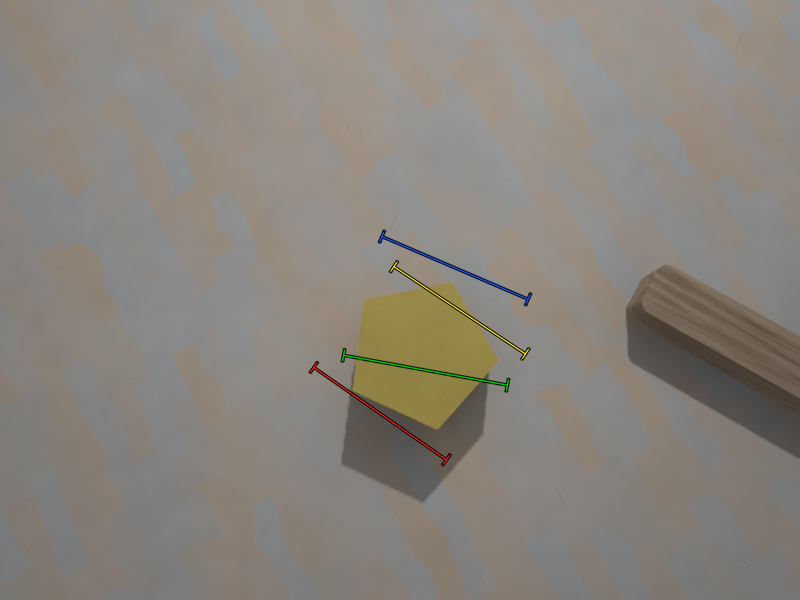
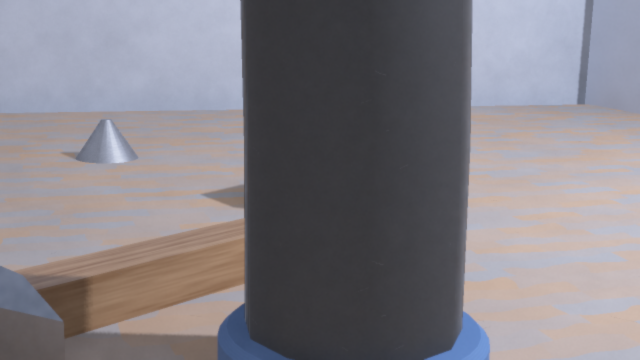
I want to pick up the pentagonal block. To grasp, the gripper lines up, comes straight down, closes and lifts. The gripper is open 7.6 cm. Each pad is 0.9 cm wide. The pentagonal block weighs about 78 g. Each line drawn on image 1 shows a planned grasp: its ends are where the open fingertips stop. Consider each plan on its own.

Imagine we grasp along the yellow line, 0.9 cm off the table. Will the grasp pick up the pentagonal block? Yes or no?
No

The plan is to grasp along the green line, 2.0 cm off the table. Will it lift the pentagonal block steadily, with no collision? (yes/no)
yes
